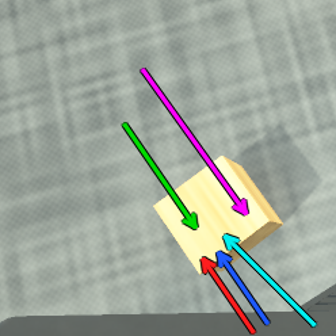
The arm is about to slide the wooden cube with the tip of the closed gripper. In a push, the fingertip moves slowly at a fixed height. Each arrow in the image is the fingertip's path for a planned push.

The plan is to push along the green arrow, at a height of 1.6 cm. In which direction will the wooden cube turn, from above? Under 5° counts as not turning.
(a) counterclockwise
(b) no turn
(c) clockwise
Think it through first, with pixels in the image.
The push goes from (124, 124) to (195, 226).
In the image, it goes mostly down.
The center of mass is at (222, 215). Projected to the push's height, it's at (218, 214).
The push's line passes left of the center of mass.
Pushing down, left of the center of mass, turns it counterclockwise.
Answer: a
